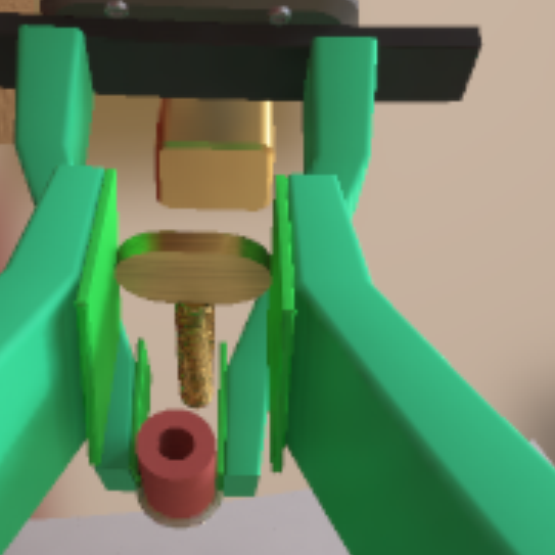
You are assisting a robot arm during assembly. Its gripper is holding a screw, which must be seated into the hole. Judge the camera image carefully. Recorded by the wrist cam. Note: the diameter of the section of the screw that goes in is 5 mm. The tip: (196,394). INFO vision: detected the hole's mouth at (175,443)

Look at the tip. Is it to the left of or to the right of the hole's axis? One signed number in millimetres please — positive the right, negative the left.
+3.5

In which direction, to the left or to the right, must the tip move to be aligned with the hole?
Left

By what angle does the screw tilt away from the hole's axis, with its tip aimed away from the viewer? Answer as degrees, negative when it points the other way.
0

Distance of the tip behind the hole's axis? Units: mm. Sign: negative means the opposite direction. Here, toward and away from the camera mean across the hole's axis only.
+2.1

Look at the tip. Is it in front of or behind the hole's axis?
Behind

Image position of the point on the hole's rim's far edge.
(174,427)

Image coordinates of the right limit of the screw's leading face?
(212,393)

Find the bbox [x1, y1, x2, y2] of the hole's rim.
[156, 427, 194, 460]

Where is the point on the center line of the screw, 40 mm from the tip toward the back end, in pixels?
(193,266)

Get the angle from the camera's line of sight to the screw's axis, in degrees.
22 deg

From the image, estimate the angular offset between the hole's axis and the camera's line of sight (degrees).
20 deg

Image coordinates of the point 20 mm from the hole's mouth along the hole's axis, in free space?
(172,399)

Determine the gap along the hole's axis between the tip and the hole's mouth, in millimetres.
16.2 mm

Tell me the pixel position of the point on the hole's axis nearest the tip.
(172,408)

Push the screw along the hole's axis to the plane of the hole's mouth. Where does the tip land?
(197,431)
